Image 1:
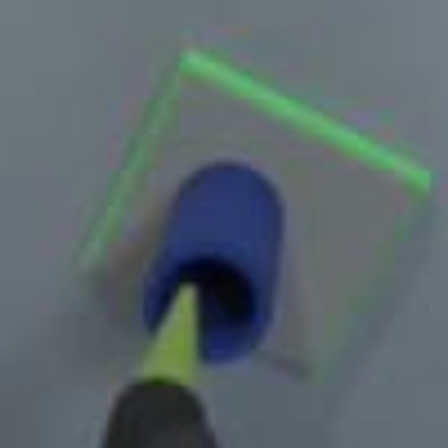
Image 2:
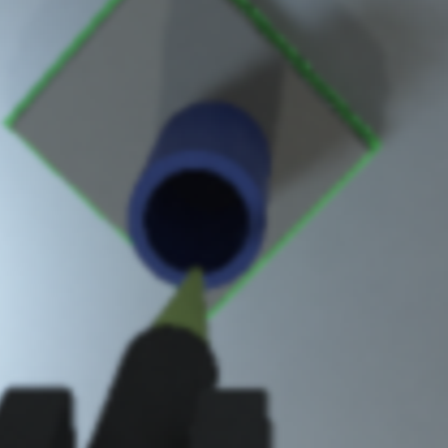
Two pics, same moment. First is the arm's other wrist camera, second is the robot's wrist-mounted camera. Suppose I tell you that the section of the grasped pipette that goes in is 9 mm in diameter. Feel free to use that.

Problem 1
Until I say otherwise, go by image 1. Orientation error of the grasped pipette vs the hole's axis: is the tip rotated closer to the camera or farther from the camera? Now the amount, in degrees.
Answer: 0 deg
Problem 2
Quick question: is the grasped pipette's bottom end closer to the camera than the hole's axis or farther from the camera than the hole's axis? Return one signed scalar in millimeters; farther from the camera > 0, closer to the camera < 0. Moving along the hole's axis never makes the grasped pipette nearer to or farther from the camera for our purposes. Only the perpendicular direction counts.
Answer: -4
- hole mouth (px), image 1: (207, 304)
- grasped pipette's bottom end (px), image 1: (188, 292)
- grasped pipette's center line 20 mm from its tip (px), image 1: (175, 349)
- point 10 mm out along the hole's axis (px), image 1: (201, 330)
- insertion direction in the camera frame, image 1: [0.03, -0.35, 0.93]
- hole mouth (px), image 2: (196, 222)
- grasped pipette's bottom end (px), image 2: (196, 276)
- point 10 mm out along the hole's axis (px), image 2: (191, 240)
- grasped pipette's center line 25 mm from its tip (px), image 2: (180, 331)
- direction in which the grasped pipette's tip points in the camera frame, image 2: [0.03, -0.44, 0.90]
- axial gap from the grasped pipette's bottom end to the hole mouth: 8 mm
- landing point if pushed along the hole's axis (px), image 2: (199, 260)
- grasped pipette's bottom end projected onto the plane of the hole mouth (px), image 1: (193, 271)
